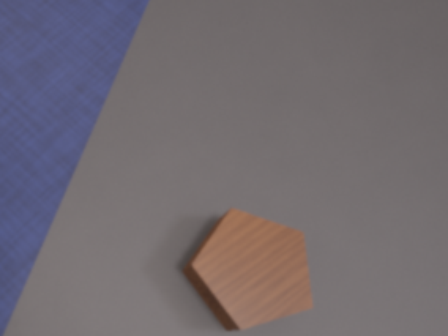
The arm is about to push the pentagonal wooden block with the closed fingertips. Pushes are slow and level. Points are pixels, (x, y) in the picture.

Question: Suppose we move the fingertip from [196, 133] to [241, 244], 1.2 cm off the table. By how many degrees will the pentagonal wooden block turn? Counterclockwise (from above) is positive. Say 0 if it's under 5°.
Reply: 0
